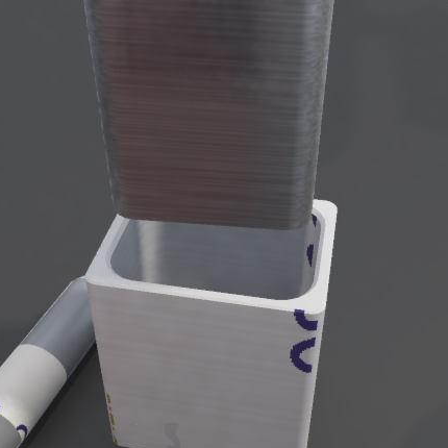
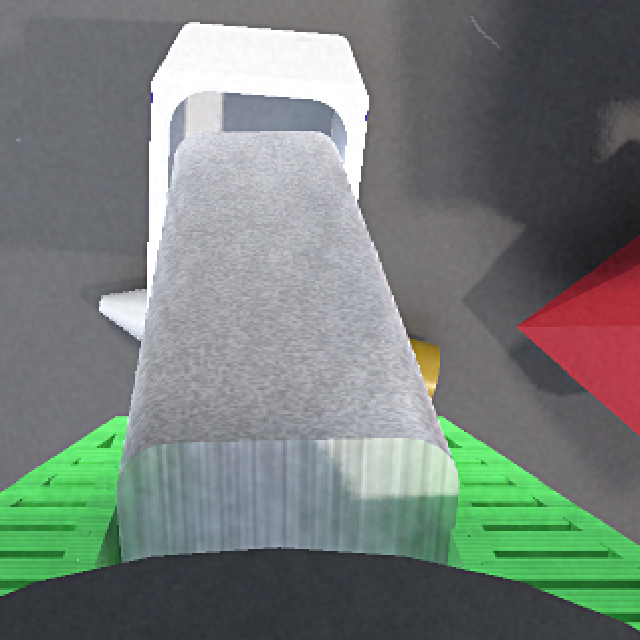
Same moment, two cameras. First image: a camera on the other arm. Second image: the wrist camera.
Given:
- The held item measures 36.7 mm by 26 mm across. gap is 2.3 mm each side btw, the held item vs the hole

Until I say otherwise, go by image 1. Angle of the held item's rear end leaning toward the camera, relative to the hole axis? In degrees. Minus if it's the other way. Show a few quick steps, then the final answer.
Leading end at (217, 181)
30 mm back along its center line: (215, 34)
If it were straight, that would be at (216, 31)
The difference has a component of 3.2 px toward the camera
At about 2.42 px/mm, that's 3.2 / 2.42 = 1.3 mm
Its rear end leans asin(1.3 / 30) = 2° that way, so its leading end points away from the camera
So: +2
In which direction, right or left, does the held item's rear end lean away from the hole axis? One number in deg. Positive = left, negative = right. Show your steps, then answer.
Leading end at (217, 181)
30 mm back along its center line: (215, 34)
If it were straight, that would be at (216, 31)
The difference has a component of 1.3 px left
At about 6.07 px/mm, that's 1.3 / 6.07 = 0.2 mm
Its rear end leans asin(0.2 / 30) = 0° that way
So: 0
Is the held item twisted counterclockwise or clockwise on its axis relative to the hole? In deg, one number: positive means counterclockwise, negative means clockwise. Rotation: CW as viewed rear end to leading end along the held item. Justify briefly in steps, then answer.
Across its leading end, its midline runs from (124, 175) to (312, 188)
Matched to the hole, that would run from (126, 170) to (312, 192)
So it's rolled about 5° counterclockwise
So: +5
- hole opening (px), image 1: (219, 238)
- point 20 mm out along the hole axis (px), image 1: (219, 156)
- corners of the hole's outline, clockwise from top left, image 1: (144, 185), (324, 207), (310, 301), (100, 273)
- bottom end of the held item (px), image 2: (258, 244)
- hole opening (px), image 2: (252, 215)
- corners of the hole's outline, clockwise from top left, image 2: (169, 88), (351, 103), (326, 328), (163, 315)
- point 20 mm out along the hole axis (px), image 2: (249, 254)
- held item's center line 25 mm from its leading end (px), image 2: (262, 304)
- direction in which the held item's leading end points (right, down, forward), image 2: [-0.04, -0.48, 0.88]
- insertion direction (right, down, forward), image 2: [0.00, -0.48, 0.88]
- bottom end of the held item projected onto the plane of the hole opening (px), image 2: (259, 216)
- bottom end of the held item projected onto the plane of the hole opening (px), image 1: (218, 241)
